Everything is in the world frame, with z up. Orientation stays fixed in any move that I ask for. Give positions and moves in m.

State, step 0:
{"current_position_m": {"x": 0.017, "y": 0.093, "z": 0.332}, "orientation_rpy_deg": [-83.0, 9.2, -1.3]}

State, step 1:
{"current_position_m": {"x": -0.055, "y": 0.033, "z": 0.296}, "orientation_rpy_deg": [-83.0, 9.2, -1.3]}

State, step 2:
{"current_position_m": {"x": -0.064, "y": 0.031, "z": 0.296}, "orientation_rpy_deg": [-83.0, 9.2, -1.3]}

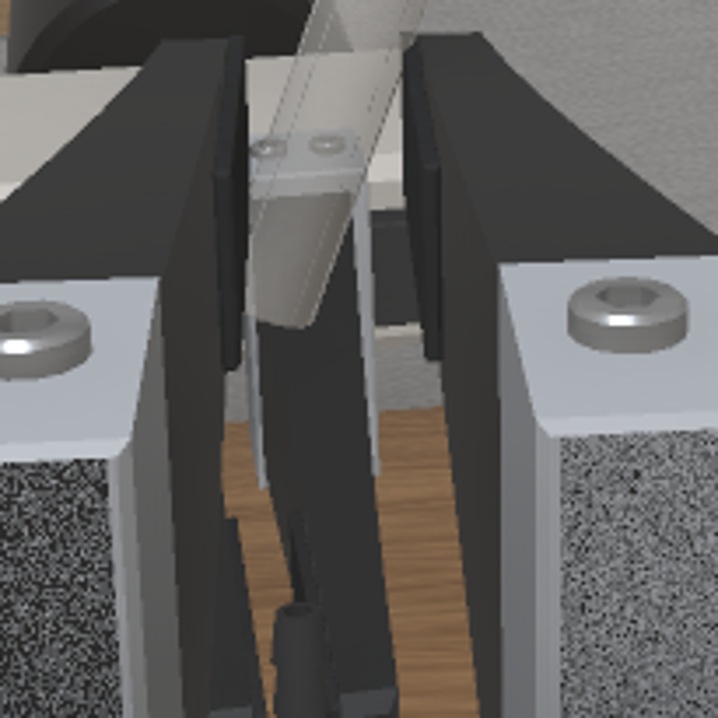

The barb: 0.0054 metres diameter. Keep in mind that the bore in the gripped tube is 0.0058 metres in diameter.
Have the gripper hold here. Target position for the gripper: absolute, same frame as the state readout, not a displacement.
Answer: {"x": -0.064, "y": 0.031, "z": 0.296}
